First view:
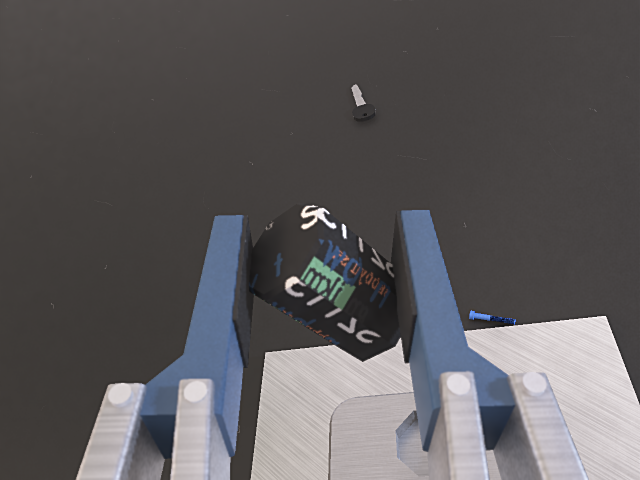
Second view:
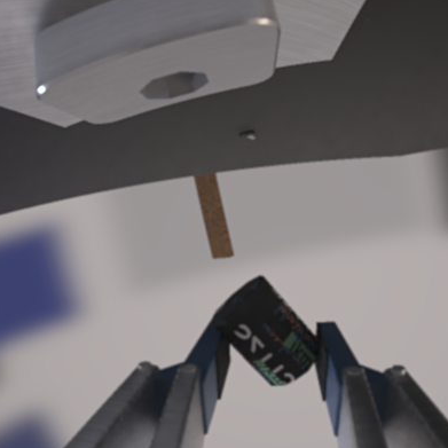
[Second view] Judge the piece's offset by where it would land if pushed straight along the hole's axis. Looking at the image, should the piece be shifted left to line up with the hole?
Yes
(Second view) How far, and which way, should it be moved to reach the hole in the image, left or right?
6 mm left
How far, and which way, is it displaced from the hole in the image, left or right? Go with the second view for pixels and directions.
6 mm right
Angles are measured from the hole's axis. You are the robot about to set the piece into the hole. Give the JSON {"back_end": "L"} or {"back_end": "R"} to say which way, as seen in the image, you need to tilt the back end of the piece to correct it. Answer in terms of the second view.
{"back_end": "L"}
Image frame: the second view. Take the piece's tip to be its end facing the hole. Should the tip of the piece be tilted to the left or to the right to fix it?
The tip should be tilted to the right.
